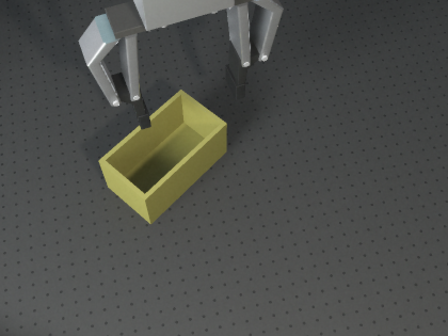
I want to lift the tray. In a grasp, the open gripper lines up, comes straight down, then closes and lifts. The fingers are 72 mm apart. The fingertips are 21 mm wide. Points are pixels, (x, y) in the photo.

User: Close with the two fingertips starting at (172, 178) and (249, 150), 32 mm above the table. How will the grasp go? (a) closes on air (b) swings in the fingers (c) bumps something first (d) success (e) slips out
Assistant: c
